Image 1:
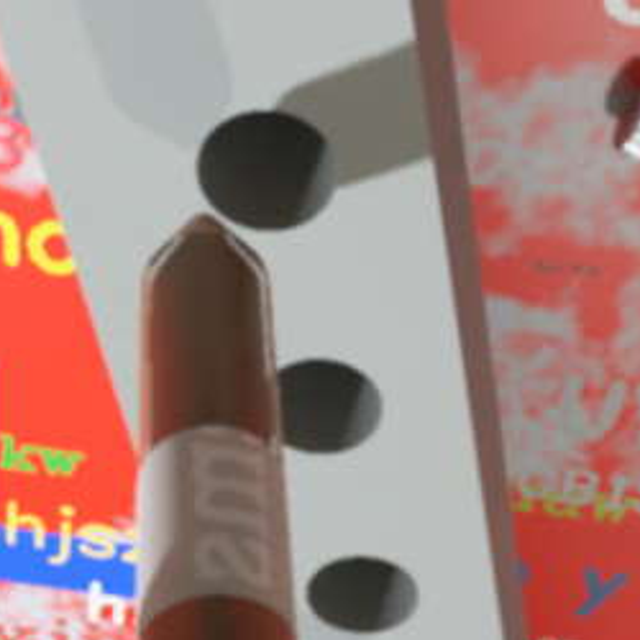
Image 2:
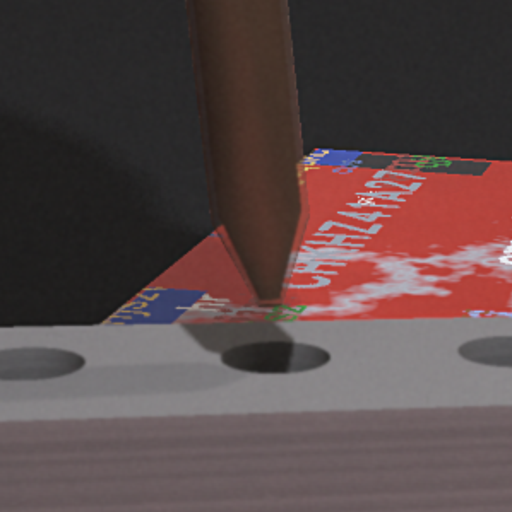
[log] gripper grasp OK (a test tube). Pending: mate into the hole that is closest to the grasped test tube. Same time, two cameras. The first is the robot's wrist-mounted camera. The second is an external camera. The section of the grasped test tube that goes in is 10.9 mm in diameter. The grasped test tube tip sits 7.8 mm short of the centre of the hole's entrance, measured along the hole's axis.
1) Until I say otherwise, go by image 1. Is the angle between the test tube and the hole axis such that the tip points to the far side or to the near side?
Far side
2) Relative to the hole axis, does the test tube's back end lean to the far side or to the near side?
Near side
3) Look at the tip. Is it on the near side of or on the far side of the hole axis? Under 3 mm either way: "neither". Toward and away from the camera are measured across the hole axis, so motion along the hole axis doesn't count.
neither
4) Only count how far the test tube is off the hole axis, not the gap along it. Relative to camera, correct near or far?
Near
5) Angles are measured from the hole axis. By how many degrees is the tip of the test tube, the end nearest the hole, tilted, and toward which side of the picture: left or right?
6° to the left
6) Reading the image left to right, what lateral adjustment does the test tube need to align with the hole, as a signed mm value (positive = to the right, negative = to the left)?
+4.9 mm
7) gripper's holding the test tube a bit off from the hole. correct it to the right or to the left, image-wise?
to the right
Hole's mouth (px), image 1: (266, 172)
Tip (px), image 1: (203, 226)
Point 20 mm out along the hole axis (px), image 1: (250, 315)
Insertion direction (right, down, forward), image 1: [0.08, -0.78, 0.62]
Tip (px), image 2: (270, 305)
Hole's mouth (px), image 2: (275, 357)
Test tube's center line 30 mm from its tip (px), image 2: (240, 36)
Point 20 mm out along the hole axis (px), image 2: (269, 190)
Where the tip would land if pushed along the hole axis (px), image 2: (272, 370)
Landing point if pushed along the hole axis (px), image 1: (211, 173)
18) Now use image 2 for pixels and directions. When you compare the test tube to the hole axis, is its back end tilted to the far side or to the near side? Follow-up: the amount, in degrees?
Far side, 7°
